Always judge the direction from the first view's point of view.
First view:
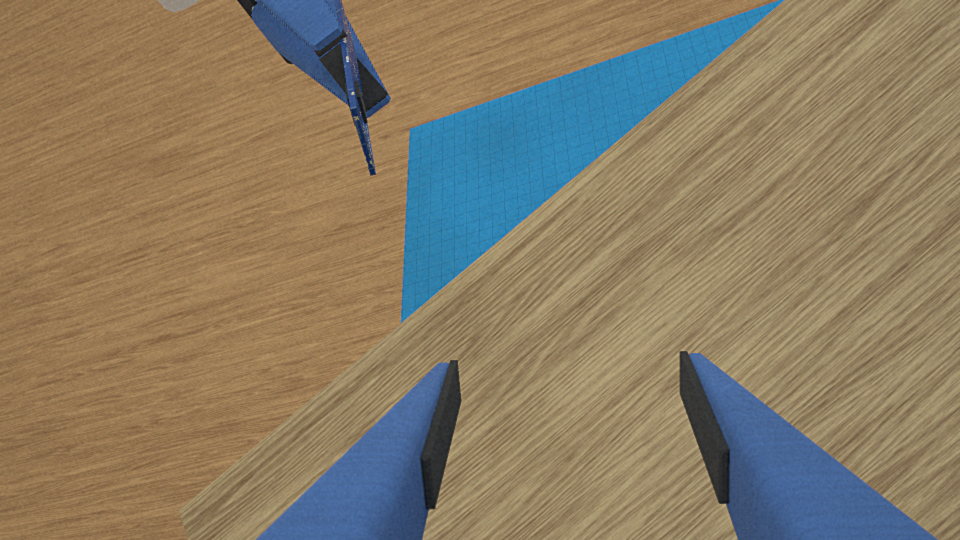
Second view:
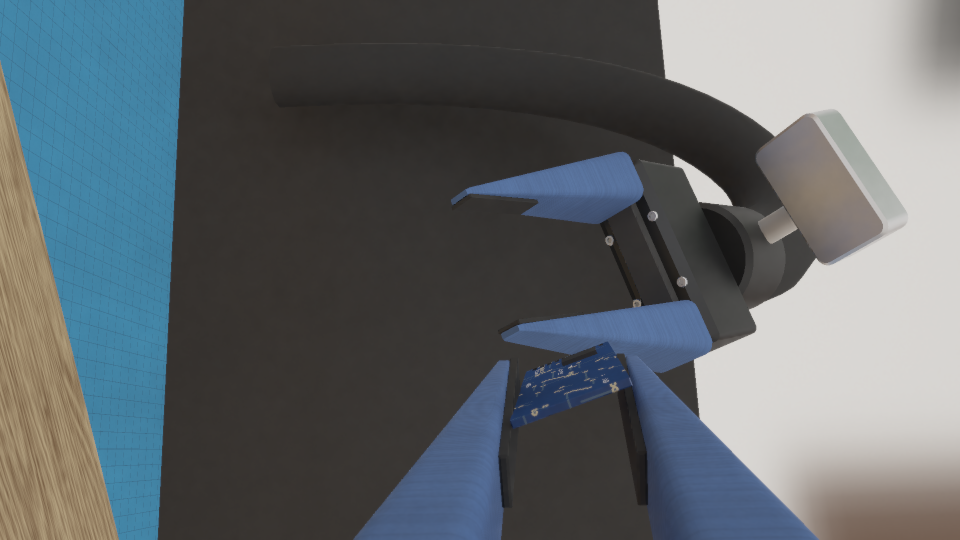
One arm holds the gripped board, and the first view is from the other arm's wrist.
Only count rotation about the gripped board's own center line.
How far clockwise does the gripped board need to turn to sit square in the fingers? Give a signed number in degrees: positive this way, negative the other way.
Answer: -18

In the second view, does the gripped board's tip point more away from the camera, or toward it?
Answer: away
